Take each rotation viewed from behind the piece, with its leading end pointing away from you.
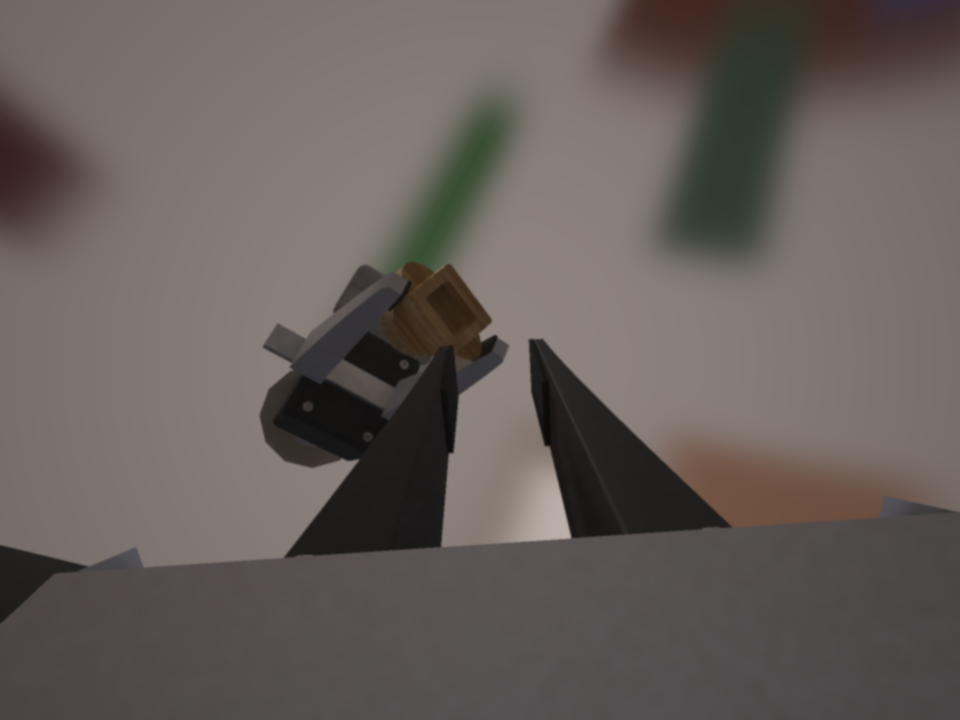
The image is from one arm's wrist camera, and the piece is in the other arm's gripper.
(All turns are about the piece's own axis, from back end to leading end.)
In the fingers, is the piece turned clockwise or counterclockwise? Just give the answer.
Counterclockwise
